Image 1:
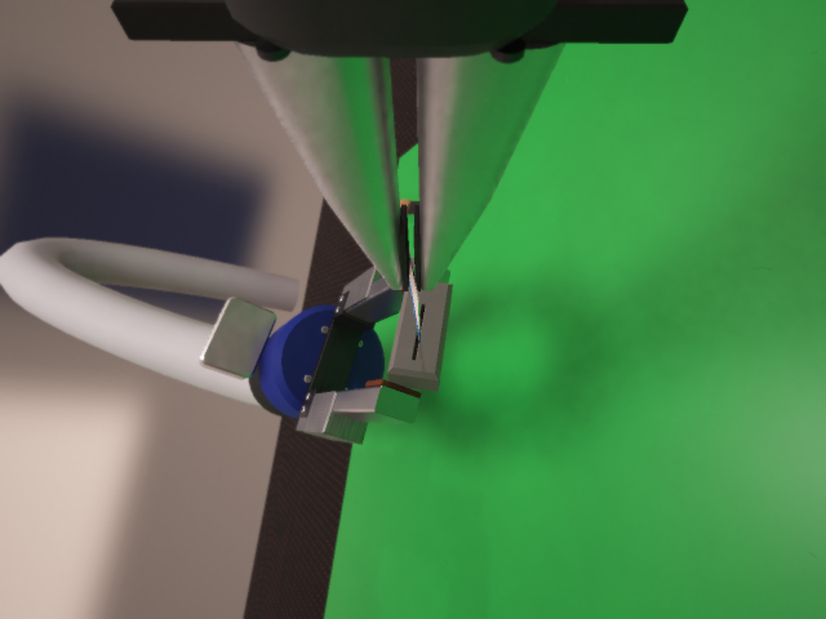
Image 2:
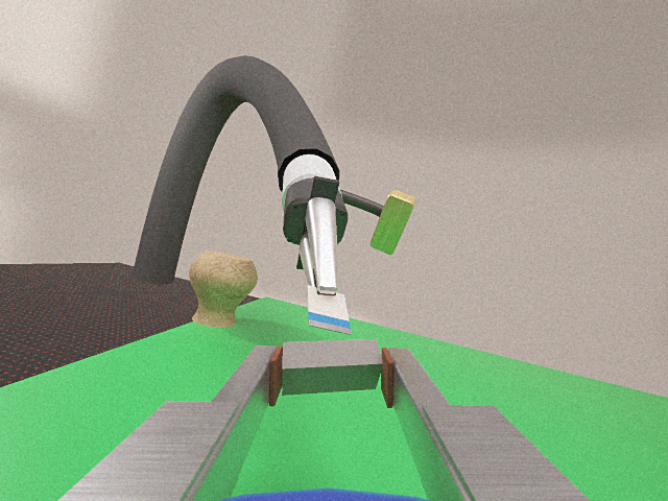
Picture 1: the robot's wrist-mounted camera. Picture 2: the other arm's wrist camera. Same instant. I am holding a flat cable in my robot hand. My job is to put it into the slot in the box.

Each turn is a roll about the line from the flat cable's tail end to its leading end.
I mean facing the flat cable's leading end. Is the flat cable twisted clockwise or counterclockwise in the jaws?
clockwise
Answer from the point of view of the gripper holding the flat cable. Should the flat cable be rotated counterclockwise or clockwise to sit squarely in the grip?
clockwise
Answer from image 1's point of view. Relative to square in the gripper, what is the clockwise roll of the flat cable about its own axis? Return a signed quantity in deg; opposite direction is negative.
-11
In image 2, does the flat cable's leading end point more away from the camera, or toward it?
toward
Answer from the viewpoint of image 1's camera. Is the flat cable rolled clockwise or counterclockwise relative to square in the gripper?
counterclockwise
